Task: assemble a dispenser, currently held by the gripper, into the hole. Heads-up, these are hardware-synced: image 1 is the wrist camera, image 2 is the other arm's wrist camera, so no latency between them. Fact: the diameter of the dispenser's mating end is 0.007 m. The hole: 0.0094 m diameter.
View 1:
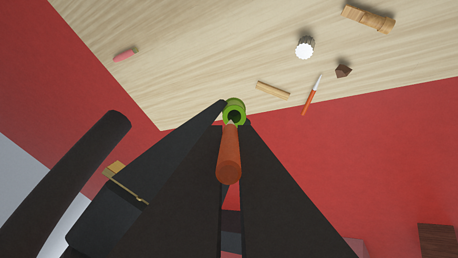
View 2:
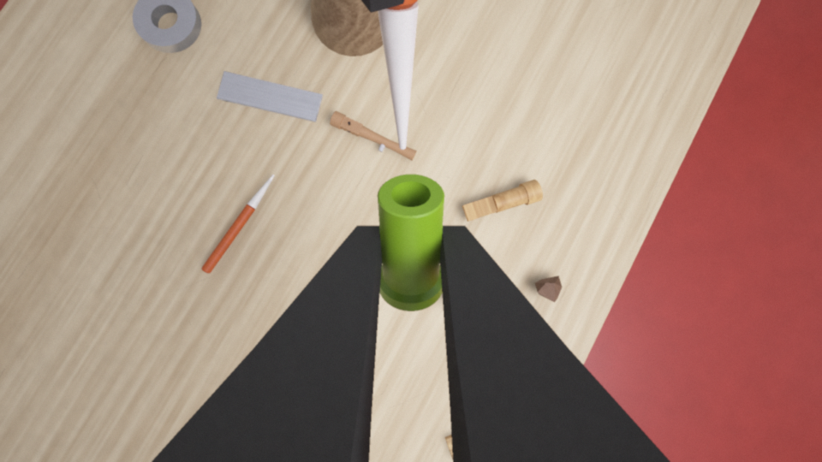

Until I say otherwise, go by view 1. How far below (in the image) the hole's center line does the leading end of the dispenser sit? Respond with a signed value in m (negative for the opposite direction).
0.0001
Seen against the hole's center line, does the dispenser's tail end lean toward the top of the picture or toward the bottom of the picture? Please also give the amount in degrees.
Up, 1.1°
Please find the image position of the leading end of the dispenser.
(230, 120)
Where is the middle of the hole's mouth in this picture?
(234, 116)
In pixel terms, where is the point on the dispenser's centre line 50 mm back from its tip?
(229, 141)
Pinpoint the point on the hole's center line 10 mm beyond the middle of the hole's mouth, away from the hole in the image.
(234, 119)
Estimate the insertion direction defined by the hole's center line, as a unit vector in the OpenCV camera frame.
[0.01, -0.22, 0.98]
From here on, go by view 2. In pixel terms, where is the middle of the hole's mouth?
(411, 193)
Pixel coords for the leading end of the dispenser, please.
(402, 147)
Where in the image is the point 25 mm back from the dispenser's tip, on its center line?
(398, 25)
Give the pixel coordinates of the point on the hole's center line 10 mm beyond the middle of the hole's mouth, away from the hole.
(411, 159)
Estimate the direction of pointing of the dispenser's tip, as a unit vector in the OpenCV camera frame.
[0.02, 0.71, 0.70]
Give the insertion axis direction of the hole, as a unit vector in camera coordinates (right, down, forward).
[0.00, 0.70, 0.71]
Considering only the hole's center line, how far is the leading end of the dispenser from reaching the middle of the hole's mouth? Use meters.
0.0143 m
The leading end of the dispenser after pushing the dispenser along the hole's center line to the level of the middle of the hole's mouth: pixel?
(403, 198)
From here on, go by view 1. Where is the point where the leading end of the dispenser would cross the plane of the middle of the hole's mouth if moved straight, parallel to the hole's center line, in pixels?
(230, 116)
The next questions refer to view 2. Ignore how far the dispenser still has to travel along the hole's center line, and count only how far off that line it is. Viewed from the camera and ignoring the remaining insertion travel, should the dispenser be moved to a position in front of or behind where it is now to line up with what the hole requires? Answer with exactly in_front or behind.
behind
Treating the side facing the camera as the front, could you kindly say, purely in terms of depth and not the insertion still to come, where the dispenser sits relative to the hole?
In front of it
